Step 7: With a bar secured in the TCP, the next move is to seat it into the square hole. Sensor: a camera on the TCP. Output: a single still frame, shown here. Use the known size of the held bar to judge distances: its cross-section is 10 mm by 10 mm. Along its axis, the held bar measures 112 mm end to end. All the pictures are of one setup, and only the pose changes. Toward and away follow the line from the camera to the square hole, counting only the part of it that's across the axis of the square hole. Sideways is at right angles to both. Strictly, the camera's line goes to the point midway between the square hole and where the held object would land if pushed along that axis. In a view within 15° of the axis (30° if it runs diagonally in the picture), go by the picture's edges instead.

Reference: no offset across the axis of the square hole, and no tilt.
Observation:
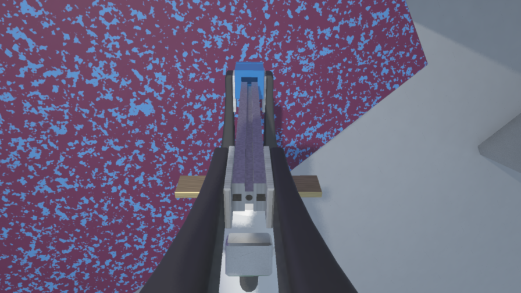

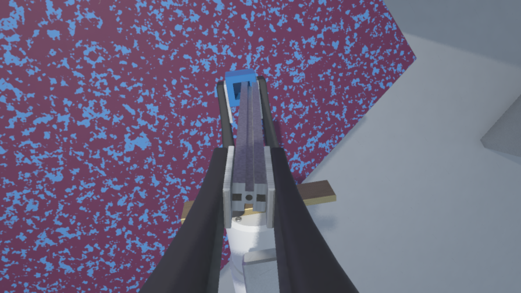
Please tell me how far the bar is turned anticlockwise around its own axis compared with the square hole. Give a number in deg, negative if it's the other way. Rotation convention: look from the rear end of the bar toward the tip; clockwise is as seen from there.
-10.3
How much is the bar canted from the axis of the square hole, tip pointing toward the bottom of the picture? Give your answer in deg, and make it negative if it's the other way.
-6.1
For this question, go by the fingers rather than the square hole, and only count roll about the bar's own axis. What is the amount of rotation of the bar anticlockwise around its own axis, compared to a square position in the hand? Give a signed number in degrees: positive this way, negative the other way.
-2.4
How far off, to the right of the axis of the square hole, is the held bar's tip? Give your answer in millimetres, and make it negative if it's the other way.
4.3
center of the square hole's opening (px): [242, 90]

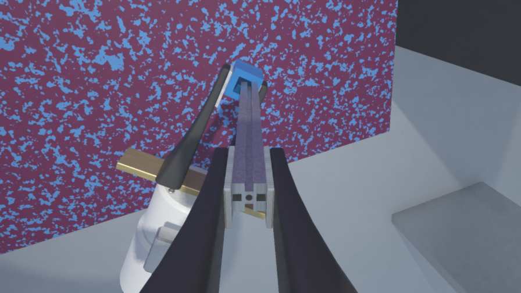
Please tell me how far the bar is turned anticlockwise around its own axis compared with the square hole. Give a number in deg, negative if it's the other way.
23.8
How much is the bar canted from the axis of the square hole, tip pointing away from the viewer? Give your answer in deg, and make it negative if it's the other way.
-0.3
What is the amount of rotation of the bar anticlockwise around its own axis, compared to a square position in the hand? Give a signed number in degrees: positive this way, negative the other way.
0.0
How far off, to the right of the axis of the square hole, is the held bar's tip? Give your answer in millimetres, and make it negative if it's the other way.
3.6
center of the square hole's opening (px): [243, 87]

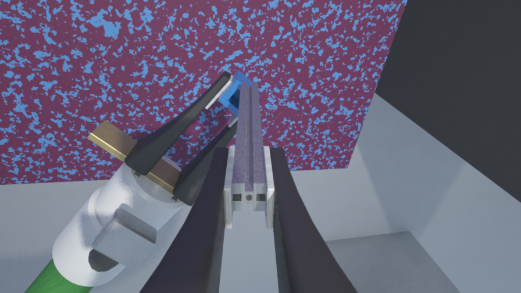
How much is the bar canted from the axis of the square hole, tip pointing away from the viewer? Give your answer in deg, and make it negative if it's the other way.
-0.2
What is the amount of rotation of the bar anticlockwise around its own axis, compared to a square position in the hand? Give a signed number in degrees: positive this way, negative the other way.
0.0
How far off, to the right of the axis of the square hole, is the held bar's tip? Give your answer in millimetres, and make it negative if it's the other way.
6.4
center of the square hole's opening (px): [238, 99]

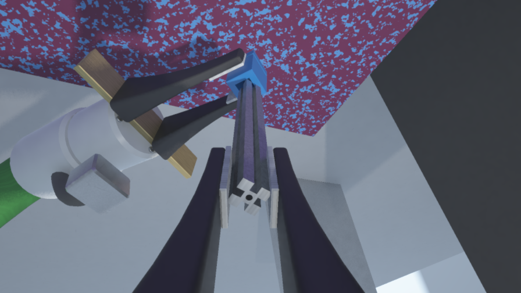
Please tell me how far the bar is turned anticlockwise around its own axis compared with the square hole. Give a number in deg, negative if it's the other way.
28.7
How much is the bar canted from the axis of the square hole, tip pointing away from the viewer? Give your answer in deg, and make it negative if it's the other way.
15.2
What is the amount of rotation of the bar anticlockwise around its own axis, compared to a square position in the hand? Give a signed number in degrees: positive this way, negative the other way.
-31.1
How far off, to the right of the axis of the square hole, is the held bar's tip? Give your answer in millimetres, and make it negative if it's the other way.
2.0
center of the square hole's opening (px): [246, 87]

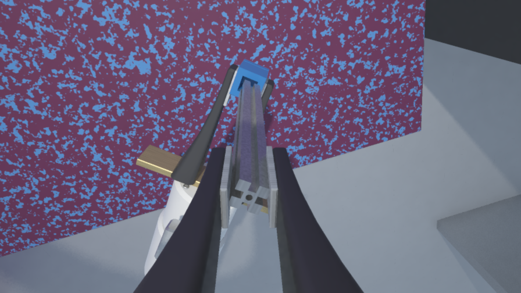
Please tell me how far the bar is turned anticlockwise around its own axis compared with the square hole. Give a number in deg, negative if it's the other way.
-1.0
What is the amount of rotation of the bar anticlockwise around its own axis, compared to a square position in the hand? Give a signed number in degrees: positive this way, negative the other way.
-21.7
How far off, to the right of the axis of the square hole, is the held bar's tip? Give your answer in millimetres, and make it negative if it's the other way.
1.9
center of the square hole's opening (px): [247, 86]

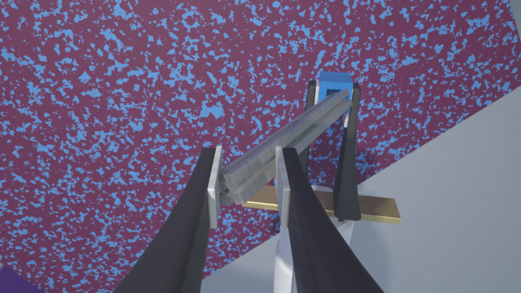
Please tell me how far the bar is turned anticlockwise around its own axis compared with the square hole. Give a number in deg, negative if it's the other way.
26.4
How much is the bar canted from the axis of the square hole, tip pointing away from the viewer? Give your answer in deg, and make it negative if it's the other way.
7.6
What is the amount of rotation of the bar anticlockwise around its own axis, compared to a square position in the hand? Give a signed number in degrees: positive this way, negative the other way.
26.3
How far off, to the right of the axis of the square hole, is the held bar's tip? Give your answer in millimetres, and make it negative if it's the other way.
3.8
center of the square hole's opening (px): [334, 98]

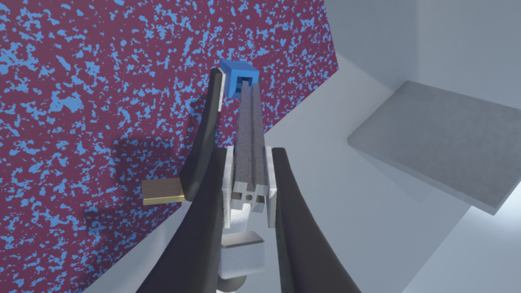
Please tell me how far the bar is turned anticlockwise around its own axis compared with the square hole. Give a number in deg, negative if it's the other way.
-1.7
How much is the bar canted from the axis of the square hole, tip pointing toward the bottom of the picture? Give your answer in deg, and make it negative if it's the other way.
2.8
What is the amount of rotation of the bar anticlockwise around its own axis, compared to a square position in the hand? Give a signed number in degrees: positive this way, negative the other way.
-9.9
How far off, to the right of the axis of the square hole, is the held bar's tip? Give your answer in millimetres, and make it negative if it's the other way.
0.0
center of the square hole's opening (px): [244, 84]
